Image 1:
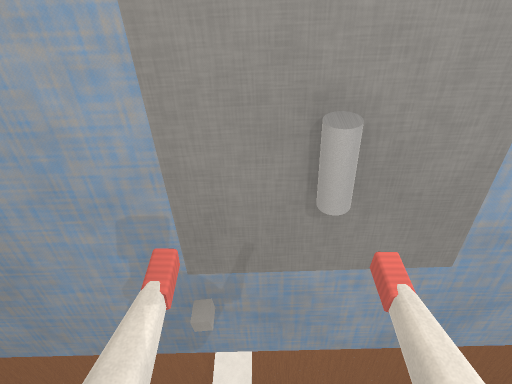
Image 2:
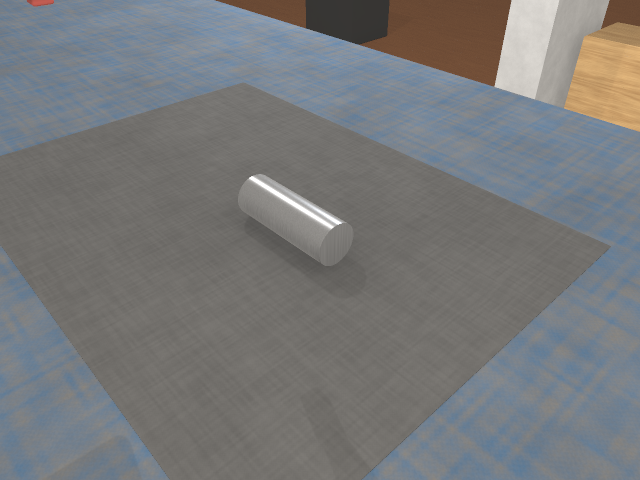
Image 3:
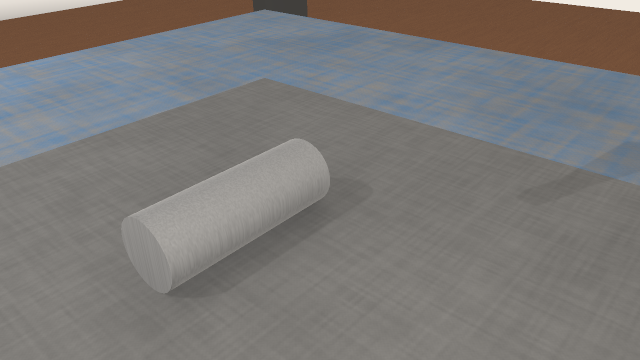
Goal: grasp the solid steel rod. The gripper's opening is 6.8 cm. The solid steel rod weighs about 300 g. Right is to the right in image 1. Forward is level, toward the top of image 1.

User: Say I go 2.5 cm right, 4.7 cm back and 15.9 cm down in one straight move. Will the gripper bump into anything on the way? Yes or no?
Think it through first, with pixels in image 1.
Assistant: Path of the gripper's tip: [275, 258] to [294, 146]
Height above the table: 13.6 cm to -2.3 cm
After 11.7 cm, a finger hits the solid steel rod at [342, 169].
Answer: Yes
